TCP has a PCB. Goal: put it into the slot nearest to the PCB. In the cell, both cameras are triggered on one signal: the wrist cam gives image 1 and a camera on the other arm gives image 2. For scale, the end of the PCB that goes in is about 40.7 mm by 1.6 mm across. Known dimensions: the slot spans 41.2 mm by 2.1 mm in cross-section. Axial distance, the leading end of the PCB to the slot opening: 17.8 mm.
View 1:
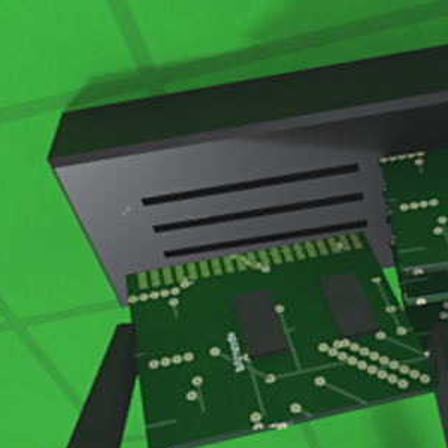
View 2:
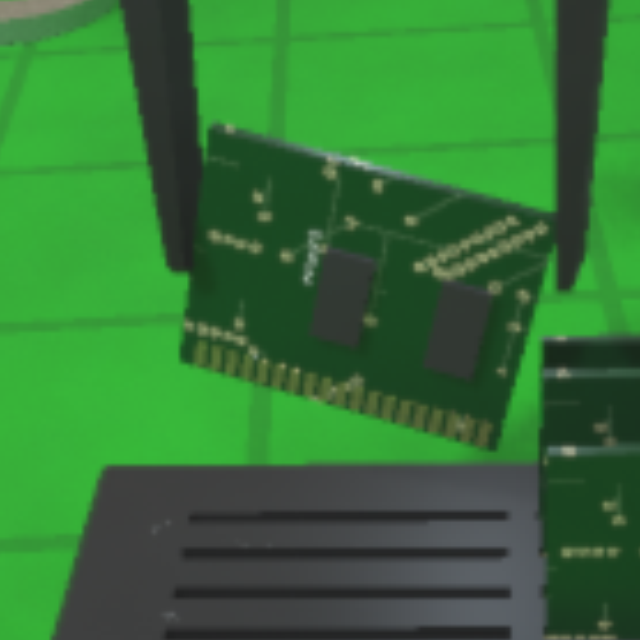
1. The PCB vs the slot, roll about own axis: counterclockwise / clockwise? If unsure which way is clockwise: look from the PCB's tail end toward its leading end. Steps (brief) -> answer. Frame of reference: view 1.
Across its leading end, its midline runs from [126, 277] to [361, 234]
Matched to the slot, that would run from [131, 292] to [360, 218]
So it's rolled about 11° clockwise
=> clockwise
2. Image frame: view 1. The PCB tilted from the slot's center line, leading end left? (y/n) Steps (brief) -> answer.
Leading end at [247, 254]
30 mm back along its center line: [294, 403]
If it were straight, that would be at [247, 413]
The difference has a component of 47.7 px right
At about 7.29 px/mm, that's 47.7 / 7.29 = 6.5 mm
Its tail end leans asin(6.5 / 30) = 13° that way, so its leading end points left
=> yes
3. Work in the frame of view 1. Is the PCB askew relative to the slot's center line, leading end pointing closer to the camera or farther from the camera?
farther
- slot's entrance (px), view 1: [249, 185]
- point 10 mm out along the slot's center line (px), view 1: [249, 222]
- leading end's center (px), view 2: [336, 404]
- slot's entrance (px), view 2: [347, 516]
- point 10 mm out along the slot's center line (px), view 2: [342, 454]
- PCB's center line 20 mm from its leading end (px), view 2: [364, 267]
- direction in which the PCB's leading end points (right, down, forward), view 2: [-0.16, 0.79, 0.59]
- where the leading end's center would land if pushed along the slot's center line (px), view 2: [345, 516]
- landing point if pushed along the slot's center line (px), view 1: [247, 185]
